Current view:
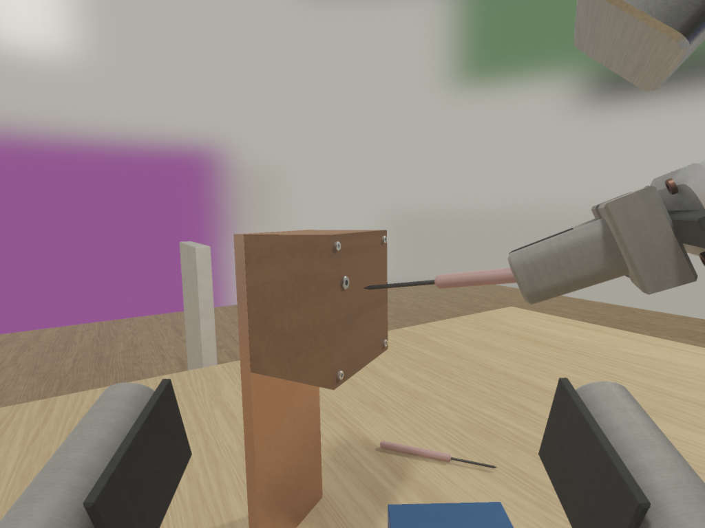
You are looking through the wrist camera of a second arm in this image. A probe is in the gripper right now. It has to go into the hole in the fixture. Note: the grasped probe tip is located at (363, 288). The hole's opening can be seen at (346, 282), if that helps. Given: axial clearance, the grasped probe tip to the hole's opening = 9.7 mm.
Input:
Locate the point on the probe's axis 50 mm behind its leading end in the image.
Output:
(469, 279)

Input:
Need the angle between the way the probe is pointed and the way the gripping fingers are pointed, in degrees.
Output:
15.4°

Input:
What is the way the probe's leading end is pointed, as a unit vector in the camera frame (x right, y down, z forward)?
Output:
[-0.88, 0.11, 0.46]

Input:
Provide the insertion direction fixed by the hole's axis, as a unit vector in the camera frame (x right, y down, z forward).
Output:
[-0.89, -0.04, 0.46]

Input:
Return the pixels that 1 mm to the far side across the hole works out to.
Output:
1.0

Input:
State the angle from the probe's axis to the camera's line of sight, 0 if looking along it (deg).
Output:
63.0°

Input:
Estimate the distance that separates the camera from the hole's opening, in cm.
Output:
19.5 cm

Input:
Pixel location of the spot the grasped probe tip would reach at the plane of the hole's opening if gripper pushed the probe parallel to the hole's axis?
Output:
(346, 286)

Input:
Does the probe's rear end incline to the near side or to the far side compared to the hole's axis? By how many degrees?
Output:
Near side, 0.9°

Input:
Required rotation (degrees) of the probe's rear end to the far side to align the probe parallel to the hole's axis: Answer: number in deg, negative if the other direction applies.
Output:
0.9
